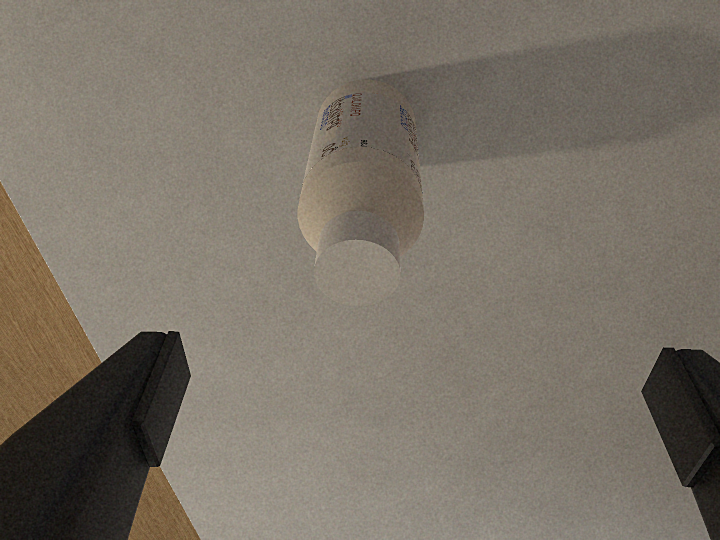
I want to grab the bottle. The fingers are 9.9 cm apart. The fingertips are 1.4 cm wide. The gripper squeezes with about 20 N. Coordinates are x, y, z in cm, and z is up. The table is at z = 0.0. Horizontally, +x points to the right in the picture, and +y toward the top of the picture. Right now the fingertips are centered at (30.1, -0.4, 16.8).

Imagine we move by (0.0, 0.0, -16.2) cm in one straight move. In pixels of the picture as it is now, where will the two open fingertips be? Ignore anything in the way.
(287, 76) and (515, 81)

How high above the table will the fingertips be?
0.6 cm

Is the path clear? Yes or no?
No

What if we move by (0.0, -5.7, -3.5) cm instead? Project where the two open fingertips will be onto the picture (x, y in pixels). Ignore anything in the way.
(249, 391) and (554, 402)

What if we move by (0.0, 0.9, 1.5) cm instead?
(153, 380) and (697, 398)

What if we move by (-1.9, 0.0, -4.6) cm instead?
(163, 227) and (519, 238)
